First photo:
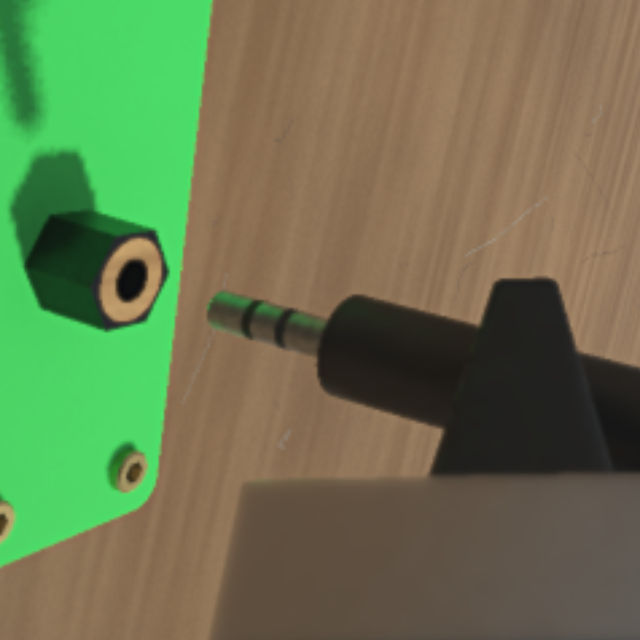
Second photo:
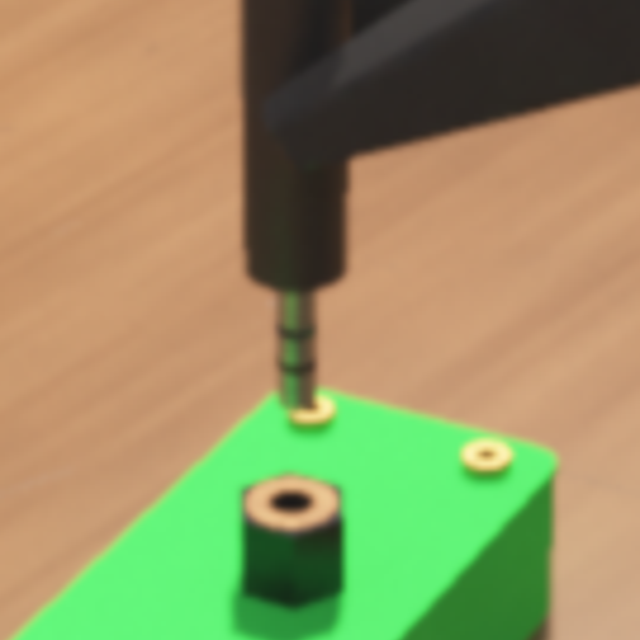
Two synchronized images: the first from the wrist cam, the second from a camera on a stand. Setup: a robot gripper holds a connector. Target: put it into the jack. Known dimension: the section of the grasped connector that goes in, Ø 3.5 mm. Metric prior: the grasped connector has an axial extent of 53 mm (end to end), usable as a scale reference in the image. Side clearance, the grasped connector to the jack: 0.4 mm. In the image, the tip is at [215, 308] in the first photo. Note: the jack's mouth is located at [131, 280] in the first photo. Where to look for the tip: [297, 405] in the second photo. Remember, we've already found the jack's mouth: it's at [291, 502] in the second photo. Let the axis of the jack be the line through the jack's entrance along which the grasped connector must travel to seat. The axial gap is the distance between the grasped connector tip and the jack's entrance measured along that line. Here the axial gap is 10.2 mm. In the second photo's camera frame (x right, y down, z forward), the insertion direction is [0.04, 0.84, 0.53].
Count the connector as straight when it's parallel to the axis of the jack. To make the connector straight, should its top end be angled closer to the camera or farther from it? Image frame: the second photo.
It should be angled farther from the camera.
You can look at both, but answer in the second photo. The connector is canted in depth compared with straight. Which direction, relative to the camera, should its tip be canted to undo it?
Toward the camera
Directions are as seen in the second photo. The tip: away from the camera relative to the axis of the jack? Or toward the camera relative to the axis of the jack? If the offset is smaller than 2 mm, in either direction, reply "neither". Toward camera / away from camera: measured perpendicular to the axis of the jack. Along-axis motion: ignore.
neither
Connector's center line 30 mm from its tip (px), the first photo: [517, 393]
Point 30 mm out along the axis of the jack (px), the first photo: [413, 370]
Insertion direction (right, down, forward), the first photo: [-0.89, -0.25, 0.37]
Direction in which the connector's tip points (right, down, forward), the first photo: [-0.89, -0.22, 0.41]
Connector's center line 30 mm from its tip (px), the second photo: [295, 98]
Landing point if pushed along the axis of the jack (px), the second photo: [298, 505]
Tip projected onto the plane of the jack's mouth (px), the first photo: [126, 279]
